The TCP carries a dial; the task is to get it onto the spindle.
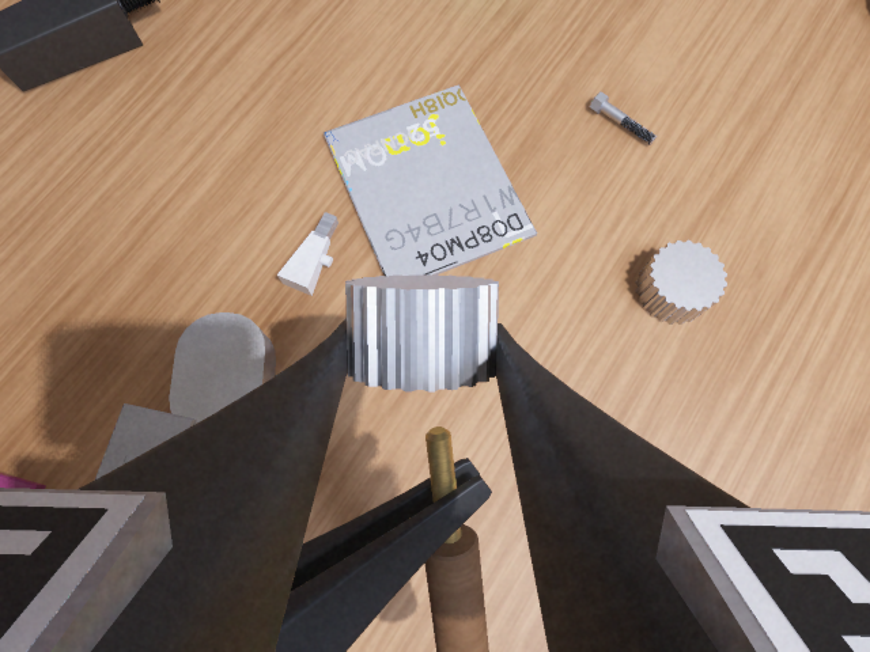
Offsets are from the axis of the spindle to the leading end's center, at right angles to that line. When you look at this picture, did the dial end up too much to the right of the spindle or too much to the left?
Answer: left
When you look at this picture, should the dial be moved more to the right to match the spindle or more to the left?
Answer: right
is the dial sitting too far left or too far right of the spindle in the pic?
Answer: too far left
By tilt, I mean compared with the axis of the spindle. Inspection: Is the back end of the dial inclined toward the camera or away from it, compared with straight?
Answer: The back end is inclined 9° away from the camera.
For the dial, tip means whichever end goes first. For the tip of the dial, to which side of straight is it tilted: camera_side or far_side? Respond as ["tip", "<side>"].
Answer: ["tip", "camera_side"]
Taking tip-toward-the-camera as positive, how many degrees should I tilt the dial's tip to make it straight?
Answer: -9 degrees
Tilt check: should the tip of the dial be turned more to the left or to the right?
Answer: right
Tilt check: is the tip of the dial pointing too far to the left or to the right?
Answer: left
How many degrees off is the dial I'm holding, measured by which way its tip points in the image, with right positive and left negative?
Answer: -6°
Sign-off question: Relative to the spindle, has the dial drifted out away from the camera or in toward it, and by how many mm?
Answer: In toward the camera, 1.0 mm
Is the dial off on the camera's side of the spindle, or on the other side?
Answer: the camera's side
